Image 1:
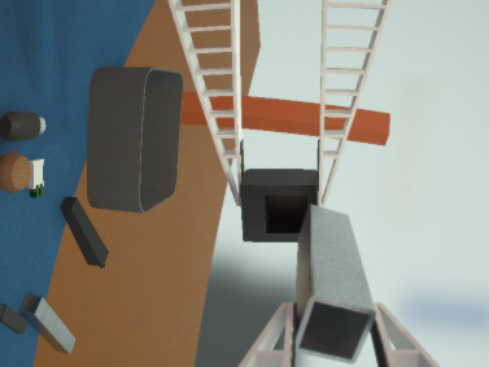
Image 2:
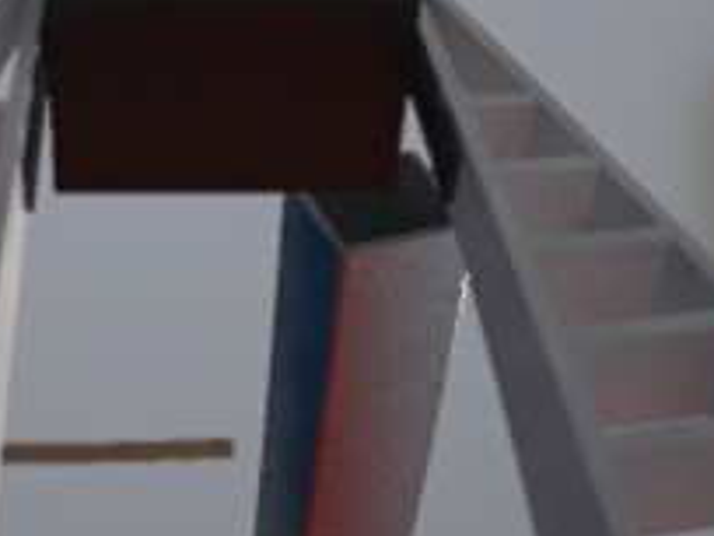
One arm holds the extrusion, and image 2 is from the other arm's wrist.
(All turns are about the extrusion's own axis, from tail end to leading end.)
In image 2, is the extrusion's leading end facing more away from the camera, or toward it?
toward
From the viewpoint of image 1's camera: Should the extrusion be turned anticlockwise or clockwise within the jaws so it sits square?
anticlockwise
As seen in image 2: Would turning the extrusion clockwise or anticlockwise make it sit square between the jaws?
clockwise
